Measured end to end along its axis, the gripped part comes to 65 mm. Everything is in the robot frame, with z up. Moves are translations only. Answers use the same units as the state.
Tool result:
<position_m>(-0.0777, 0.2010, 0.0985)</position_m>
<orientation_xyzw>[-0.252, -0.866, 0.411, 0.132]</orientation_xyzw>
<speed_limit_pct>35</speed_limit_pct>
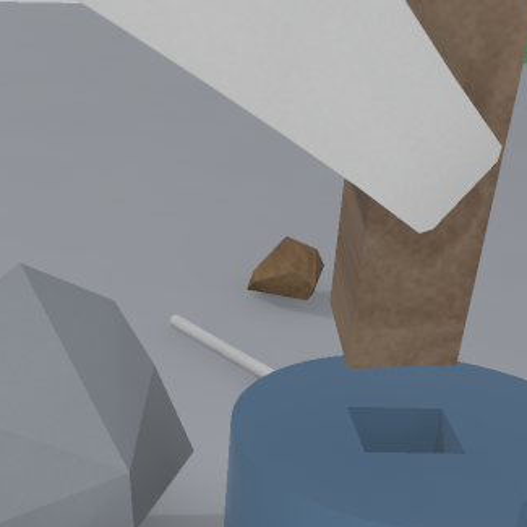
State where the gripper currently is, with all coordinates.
(-0.0777, 0.2010, 0.0985)
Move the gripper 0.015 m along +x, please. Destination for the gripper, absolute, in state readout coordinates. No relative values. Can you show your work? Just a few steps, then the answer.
Now at (-0.0777, 0.2010, 0.0985)
Move by (0.0150, 0.0000, 0.0000)
x: -0.0777 + 0.0150 = -0.0627
y: 0.2010 + 0.0000 = 0.2010
z: 0.0985 + 0.0000 = 0.0985
=> (-0.0627, 0.2010, 0.0985)
